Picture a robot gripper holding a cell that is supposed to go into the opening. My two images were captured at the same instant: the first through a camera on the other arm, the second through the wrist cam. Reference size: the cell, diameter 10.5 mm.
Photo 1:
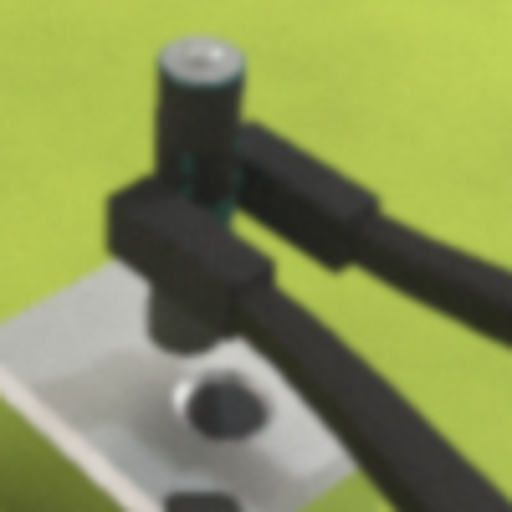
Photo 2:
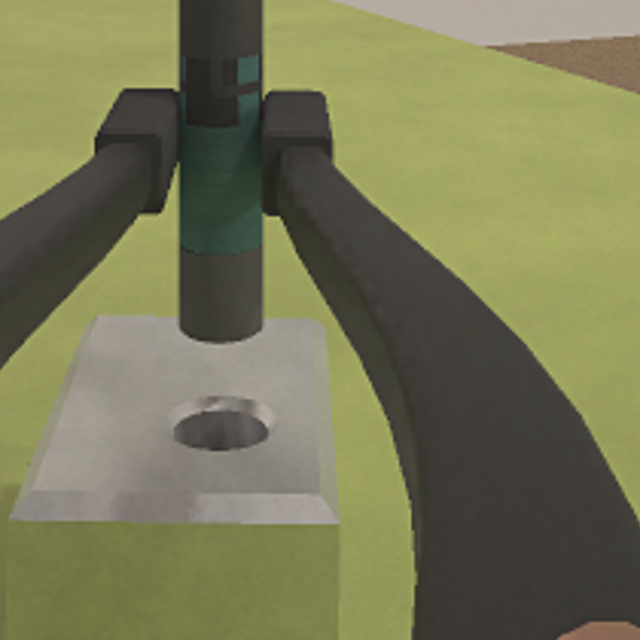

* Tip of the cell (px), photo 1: (185, 331)
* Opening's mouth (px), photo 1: (225, 403)
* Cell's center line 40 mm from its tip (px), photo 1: (200, 86)
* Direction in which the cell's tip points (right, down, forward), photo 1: [0.01, 0.81, 0.59]
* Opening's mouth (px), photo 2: (220, 422)
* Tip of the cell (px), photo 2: (221, 327)
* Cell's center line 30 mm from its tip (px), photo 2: (221, 81)
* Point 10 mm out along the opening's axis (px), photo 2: (222, 334)
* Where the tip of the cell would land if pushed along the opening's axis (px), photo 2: (220, 391)
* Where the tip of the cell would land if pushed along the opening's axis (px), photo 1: (182, 373)
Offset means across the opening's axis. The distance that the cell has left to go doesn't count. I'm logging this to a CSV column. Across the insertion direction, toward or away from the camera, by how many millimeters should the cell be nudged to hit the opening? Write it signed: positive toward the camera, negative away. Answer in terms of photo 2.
8
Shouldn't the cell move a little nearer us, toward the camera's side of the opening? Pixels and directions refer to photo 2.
Yes
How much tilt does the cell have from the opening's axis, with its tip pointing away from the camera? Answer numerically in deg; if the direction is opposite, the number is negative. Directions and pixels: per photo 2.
1
